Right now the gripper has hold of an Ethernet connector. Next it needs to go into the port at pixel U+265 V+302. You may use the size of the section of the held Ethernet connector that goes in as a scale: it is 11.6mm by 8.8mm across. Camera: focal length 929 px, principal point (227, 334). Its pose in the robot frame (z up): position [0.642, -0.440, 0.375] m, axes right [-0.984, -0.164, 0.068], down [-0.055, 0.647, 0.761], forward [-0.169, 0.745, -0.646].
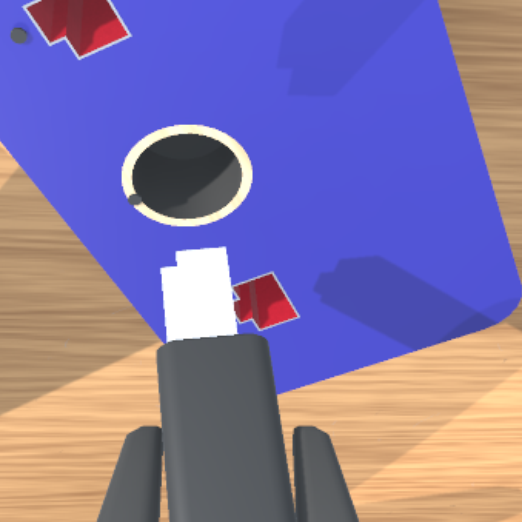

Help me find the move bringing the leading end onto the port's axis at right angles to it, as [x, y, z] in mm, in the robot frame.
[-14.4, 20.2, 0.0]
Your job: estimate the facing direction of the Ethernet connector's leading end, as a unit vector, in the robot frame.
[0.06, -0.12, -0.99]
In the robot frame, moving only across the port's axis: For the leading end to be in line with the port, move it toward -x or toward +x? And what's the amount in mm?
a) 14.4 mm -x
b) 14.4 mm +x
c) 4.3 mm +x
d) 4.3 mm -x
a
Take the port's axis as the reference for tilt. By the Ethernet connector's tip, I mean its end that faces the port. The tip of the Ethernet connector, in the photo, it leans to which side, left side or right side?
left
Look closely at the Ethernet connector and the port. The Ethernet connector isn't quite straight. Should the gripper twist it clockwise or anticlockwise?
anticlockwise
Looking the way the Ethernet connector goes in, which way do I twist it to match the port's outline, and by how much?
Counterclockwise, 23°
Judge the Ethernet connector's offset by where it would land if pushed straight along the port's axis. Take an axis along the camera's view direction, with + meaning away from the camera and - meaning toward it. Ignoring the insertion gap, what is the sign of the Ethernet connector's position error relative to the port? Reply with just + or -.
-
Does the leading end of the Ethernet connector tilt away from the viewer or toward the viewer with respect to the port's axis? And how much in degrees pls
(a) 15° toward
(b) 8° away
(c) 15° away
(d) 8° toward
d
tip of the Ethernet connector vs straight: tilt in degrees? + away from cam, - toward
-8°
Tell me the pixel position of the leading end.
(201, 273)
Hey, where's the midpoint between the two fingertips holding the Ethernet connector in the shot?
(227, 435)
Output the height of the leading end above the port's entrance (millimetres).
14.3 mm
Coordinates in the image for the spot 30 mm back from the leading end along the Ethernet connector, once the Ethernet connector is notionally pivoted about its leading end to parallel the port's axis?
(214, 458)
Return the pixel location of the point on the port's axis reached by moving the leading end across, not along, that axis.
(274, 369)
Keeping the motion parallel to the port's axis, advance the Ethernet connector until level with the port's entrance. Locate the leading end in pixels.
(196, 204)
